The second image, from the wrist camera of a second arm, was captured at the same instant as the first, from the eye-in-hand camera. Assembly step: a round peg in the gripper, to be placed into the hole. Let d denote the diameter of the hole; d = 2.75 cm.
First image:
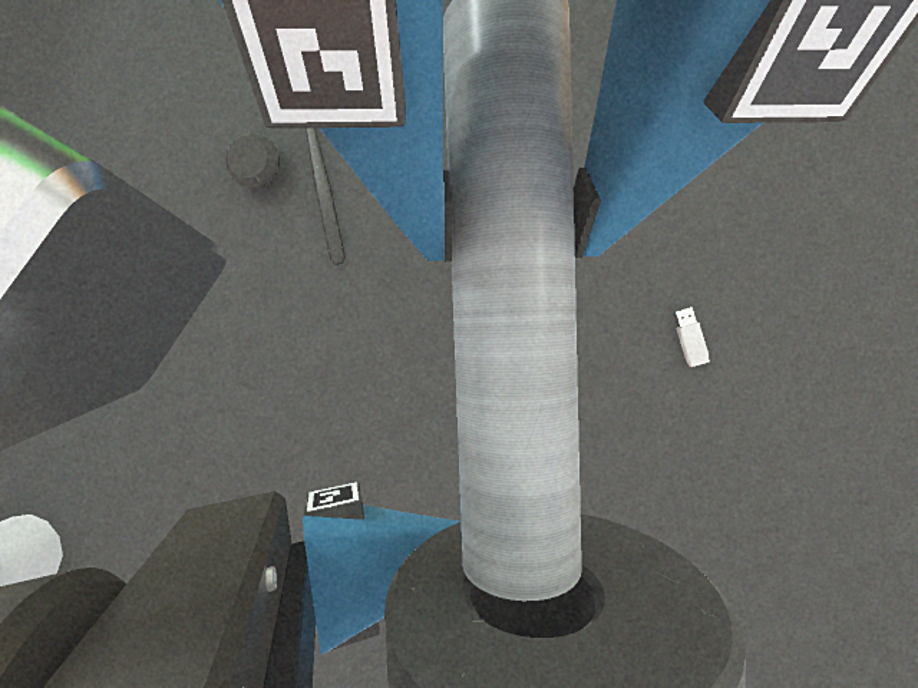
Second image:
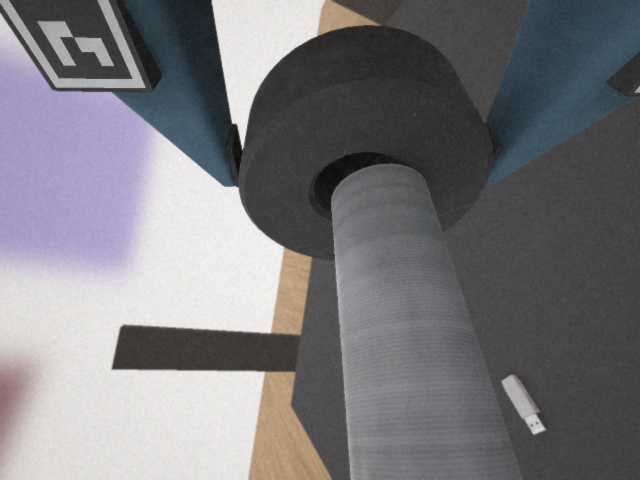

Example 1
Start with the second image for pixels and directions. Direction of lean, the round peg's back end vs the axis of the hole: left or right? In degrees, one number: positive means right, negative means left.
0
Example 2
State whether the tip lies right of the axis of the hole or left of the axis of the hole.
Right
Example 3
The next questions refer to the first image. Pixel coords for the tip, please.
(520, 562)
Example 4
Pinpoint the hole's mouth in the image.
(531, 586)
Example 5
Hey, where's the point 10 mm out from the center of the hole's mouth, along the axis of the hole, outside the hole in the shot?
(530, 542)
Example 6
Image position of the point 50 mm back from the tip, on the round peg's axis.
(514, 348)
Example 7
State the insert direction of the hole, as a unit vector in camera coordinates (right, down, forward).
[0.04, 1.00, 0.05]
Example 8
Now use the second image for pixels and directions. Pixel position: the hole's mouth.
(360, 193)
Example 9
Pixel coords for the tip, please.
(378, 200)
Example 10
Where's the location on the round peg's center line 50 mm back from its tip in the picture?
(415, 396)
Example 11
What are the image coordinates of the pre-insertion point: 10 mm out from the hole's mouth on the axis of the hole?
(365, 220)
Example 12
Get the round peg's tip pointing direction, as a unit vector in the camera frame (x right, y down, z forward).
[-0.03, -0.83, 0.55]
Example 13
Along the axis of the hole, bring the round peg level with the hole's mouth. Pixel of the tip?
(376, 192)
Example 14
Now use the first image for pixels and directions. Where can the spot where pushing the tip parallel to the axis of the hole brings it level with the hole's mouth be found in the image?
(521, 574)
